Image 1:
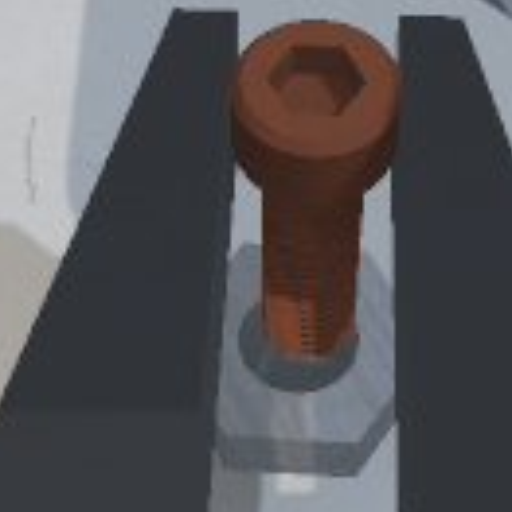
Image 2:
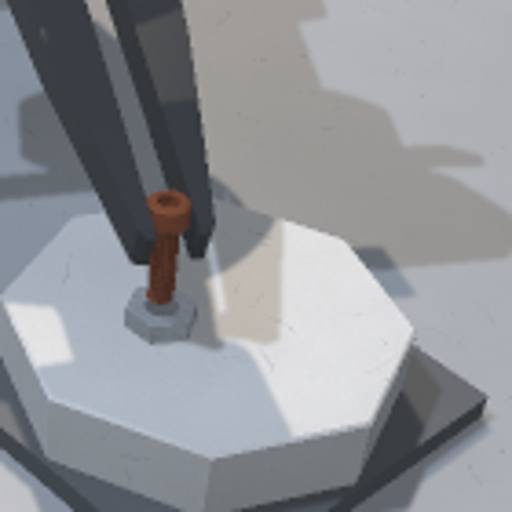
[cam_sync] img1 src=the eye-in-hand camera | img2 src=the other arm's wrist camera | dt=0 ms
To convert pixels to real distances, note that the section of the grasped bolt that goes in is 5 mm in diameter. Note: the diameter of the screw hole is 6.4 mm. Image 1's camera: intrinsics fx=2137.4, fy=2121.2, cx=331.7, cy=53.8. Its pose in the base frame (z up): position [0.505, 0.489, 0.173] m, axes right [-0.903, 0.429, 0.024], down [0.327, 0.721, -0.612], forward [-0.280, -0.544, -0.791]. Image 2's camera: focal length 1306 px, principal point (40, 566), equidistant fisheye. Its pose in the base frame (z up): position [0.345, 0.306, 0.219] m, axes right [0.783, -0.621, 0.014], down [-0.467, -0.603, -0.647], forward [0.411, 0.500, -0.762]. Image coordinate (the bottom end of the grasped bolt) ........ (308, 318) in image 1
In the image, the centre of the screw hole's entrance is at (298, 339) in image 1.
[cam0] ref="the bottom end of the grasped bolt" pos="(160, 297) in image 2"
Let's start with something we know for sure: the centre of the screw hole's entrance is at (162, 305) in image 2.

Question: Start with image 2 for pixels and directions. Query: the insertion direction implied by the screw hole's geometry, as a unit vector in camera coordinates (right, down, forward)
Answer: [-0.01, 0.65, 0.76]
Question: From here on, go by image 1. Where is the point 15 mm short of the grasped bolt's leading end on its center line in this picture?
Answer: (313, 156)
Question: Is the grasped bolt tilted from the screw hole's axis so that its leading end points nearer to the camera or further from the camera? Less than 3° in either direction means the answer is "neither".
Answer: neither
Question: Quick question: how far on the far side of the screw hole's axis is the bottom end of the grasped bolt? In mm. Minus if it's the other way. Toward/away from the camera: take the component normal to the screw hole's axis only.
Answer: 0.1
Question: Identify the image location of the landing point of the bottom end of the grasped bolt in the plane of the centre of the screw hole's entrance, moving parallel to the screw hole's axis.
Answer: (308, 338)
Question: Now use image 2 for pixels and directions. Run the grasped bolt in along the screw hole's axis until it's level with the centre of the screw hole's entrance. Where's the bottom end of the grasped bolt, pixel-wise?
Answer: (159, 306)
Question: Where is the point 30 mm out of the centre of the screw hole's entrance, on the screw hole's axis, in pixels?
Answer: (175, 166)
